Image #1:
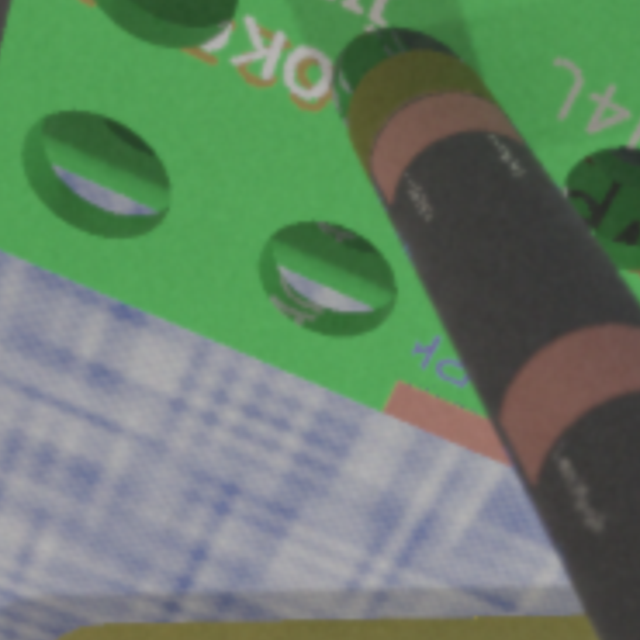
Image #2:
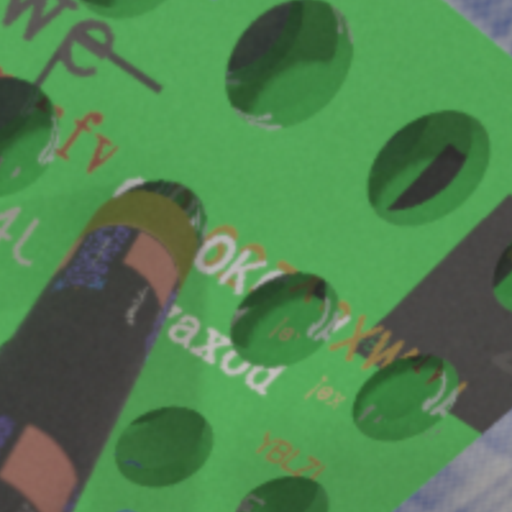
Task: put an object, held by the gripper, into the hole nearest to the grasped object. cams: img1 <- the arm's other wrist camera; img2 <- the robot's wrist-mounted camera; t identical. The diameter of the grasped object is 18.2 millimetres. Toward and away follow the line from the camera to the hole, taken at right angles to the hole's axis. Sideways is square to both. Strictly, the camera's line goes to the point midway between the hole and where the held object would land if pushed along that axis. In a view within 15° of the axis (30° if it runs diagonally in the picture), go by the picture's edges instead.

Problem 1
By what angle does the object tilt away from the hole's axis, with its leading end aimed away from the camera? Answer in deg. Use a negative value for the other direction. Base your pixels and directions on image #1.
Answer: 16

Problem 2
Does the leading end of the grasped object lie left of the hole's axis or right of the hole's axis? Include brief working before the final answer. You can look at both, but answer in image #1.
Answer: Leading end at [421, 119], hole at [406, 98]
Gap along the axis ≈ 4.6 mm
Pushed straight in, it lands at [429, 103]
Its miss has a component of 22.0 px right
Scale that way ≈ 8.46 px/mm
Offset = 22.0 / 8.46 = 2.6 mm
Answer: Right
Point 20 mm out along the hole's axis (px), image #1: [369, 174]
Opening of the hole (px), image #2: [149, 235]
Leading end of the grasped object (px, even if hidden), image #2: [140, 243]
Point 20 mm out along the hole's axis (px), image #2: [179, 290]
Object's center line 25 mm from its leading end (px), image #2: [100, 313]
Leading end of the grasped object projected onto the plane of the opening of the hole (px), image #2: [134, 231]

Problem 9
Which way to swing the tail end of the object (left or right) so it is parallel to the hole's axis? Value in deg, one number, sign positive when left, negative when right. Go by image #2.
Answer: -22

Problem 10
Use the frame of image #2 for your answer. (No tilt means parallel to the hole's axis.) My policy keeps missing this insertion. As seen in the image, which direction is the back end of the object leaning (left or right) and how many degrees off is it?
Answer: Left, 22 degrees
